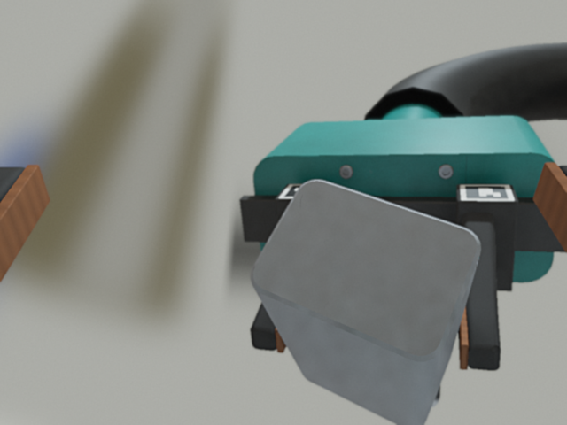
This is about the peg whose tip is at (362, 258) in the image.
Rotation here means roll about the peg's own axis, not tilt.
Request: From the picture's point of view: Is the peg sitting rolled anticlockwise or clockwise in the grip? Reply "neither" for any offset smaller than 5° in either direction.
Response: clockwise
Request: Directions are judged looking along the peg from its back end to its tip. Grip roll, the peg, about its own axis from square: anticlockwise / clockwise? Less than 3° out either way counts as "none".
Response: anticlockwise
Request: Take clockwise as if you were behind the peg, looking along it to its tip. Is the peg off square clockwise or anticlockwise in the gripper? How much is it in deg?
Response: anticlockwise, 19.1°
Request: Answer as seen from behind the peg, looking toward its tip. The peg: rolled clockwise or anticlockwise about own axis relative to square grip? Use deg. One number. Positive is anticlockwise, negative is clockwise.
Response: 19.1
